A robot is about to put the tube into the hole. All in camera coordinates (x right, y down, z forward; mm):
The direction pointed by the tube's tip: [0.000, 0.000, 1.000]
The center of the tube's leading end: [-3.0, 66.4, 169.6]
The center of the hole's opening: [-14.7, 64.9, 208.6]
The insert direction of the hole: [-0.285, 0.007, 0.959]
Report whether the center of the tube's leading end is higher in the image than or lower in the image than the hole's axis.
Lower
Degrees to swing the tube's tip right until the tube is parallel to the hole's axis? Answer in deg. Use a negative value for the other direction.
-17
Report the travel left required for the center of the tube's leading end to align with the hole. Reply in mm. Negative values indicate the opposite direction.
0.1
